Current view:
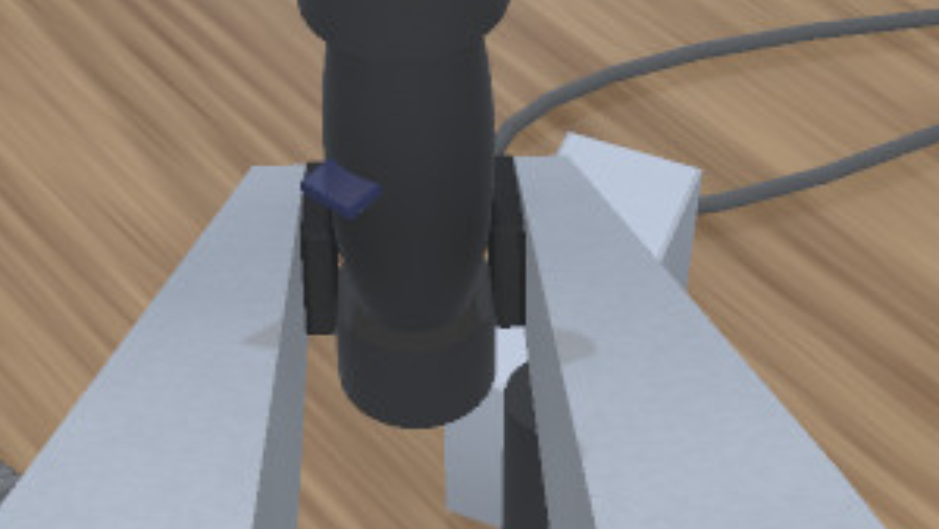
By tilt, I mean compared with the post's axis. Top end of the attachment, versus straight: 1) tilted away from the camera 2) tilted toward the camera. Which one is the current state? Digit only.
1

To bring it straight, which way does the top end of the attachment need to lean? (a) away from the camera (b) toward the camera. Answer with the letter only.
b

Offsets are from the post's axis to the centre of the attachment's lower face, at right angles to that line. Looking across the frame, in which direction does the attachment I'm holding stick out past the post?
To the left.
